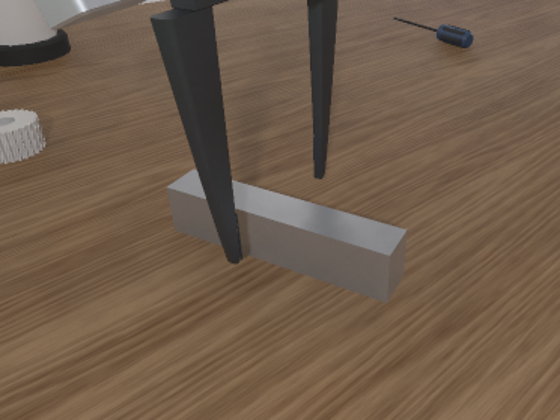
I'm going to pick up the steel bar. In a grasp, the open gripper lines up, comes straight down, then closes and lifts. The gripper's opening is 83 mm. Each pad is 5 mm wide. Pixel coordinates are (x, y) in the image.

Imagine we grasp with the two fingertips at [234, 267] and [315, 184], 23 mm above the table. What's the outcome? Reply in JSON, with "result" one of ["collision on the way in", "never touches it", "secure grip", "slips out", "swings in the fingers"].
{"result": "secure grip"}
